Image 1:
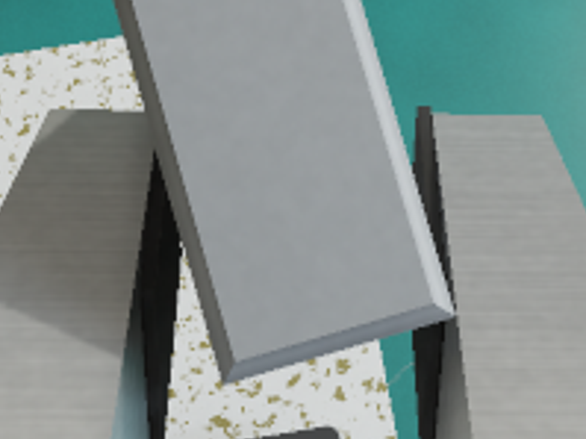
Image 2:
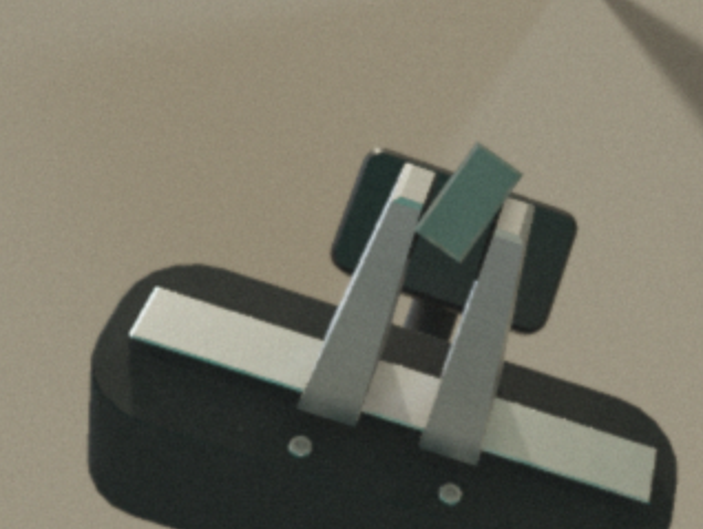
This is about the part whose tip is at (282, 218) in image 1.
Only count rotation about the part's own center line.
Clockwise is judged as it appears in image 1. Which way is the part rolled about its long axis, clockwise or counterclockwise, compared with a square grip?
counterclockwise
